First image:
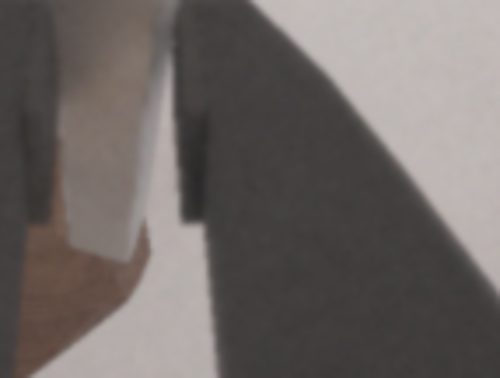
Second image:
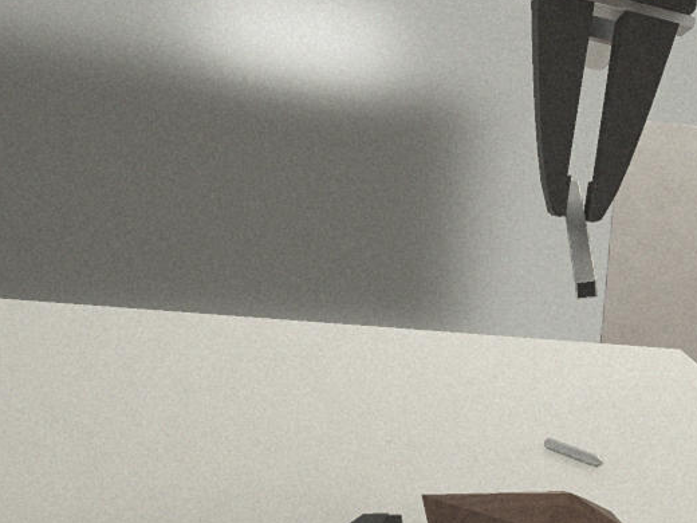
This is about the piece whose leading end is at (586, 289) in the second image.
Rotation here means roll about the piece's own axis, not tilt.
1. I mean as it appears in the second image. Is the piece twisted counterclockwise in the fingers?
Yes
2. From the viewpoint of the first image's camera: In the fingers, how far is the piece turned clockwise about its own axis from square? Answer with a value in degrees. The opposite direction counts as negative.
18
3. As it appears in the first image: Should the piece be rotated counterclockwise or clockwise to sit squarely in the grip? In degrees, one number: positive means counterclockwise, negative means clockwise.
18
